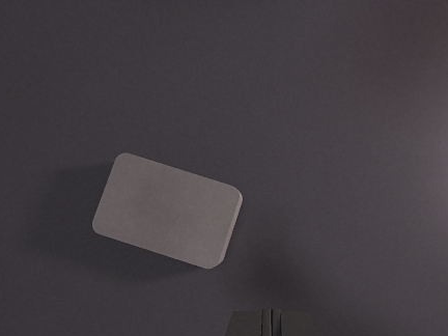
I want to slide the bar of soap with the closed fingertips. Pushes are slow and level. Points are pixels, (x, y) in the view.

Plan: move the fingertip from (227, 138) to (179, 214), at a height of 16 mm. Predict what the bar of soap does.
It slides, and turns clockwise by about 15° (seen from above).
